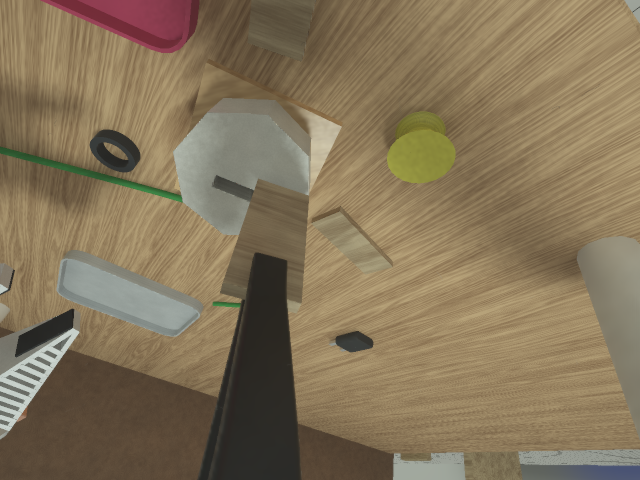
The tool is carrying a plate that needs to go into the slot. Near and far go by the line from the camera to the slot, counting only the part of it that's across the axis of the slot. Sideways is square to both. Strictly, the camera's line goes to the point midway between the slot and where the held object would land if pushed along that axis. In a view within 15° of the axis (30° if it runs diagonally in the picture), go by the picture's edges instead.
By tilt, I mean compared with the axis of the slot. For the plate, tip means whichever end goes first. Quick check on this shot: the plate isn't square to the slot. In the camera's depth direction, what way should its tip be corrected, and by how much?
Away from the camera, 2°

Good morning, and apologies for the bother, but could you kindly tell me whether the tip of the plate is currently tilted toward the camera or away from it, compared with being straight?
Toward

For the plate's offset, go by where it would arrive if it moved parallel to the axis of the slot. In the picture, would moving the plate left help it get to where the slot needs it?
Yes

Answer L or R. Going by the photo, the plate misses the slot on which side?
R

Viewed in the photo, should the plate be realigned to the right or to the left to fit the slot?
Left

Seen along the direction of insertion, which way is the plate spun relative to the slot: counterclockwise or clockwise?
It's spun counterclockwise.

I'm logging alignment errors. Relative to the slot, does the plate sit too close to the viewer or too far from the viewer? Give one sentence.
It sits too close to the viewer.

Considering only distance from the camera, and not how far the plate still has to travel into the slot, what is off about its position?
It is too close to the camera

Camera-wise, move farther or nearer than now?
Farther
